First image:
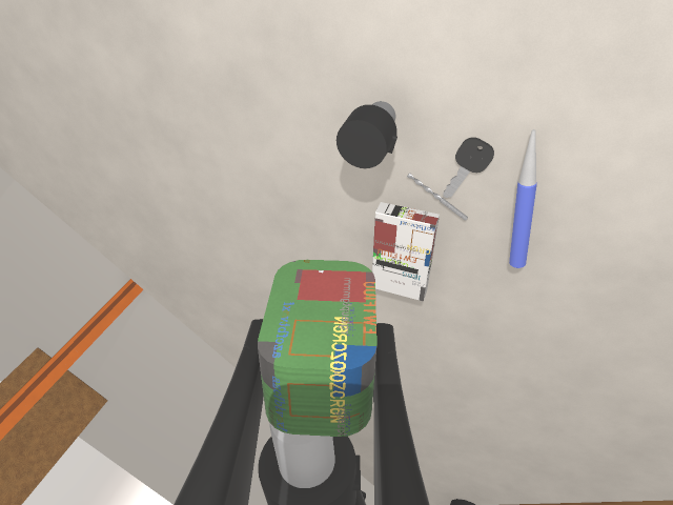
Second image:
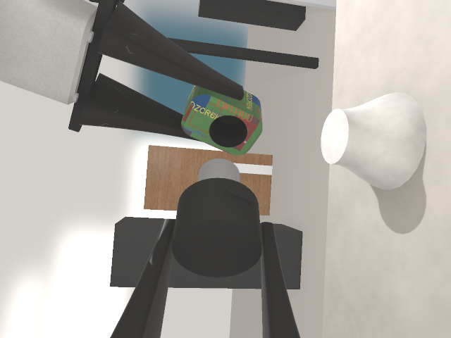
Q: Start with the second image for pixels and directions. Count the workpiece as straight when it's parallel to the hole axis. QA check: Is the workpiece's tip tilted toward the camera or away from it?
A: The tip is tilted 3.1° away from the camera.
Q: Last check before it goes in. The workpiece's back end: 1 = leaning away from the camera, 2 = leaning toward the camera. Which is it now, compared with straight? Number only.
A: 2
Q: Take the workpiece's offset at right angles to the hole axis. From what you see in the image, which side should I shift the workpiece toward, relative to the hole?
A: The right
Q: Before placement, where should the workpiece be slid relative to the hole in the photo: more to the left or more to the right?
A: It should be slid more to the right.
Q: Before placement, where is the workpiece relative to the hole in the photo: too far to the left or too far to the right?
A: It's too far to the left.
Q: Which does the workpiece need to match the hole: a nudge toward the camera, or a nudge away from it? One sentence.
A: It needs a nudge toward the camera.
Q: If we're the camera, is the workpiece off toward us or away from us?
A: away from us
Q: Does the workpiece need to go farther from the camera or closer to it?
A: Closer to the camera, by 7.8 mm.
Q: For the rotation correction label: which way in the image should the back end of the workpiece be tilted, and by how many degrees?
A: Left, 2.3°
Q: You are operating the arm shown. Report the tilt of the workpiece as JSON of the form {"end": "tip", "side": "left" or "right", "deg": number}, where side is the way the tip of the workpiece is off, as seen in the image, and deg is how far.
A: {"end": "tip", "side": "left", "deg": 2.3}
